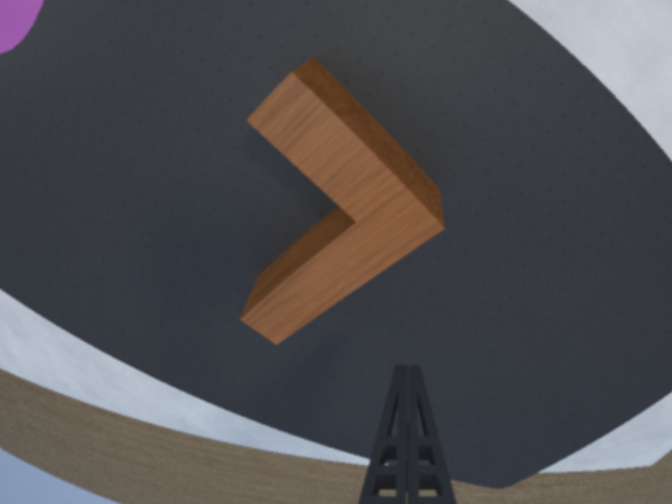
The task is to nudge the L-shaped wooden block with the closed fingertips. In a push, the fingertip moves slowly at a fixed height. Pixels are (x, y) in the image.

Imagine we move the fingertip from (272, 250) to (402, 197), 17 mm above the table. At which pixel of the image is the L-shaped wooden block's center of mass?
(332, 218)

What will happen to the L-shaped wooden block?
It slides along with almost no turn.
